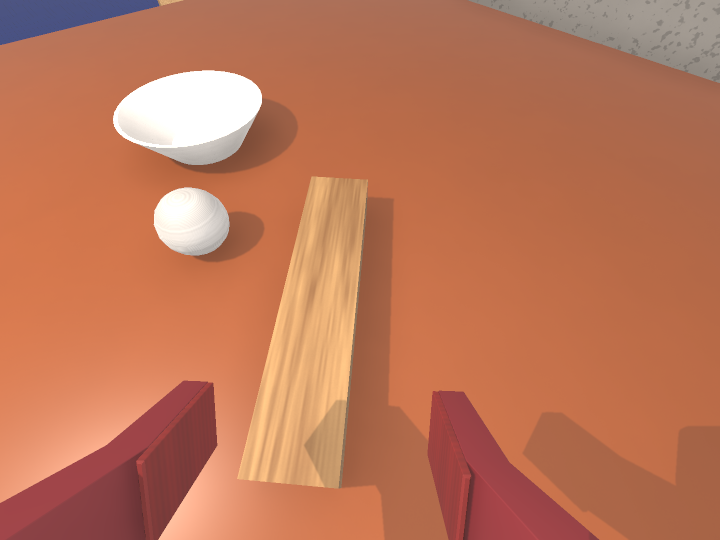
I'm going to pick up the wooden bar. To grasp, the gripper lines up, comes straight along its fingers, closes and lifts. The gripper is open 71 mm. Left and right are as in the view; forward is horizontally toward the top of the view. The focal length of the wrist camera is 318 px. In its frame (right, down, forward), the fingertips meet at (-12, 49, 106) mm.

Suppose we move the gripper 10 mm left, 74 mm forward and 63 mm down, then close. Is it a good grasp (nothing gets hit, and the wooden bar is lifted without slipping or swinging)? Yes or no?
Yes

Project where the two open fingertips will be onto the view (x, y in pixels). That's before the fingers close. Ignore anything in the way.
(266, 304) and (380, 308)

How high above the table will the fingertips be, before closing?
21 mm
